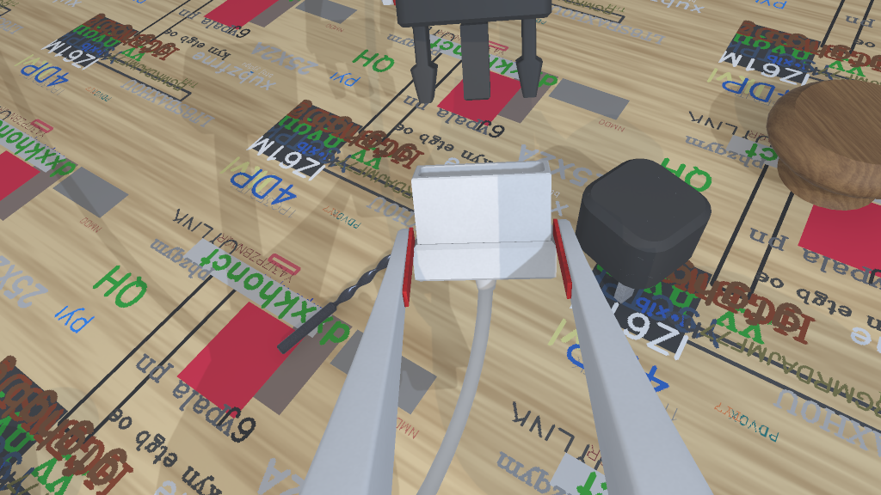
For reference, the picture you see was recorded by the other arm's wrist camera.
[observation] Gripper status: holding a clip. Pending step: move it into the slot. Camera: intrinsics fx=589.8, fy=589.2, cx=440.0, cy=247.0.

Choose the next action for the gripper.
It's lined up and straight, so slide it straight in.
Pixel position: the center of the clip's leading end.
[477, 97]
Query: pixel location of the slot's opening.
[480, 169]
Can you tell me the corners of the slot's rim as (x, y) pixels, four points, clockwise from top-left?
[421, 166], [543, 161], [545, 171], [417, 176]
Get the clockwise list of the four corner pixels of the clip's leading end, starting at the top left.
[422, 97], [534, 91], [536, 97], [419, 103]
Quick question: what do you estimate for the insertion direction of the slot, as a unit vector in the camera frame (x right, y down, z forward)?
[0.07, 0.90, 0.44]
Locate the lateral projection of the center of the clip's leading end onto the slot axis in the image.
[477, 97]
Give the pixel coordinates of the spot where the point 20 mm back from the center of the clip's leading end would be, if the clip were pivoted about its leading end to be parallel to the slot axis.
[473, 14]
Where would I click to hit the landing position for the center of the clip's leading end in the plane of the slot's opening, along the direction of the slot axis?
[480, 169]
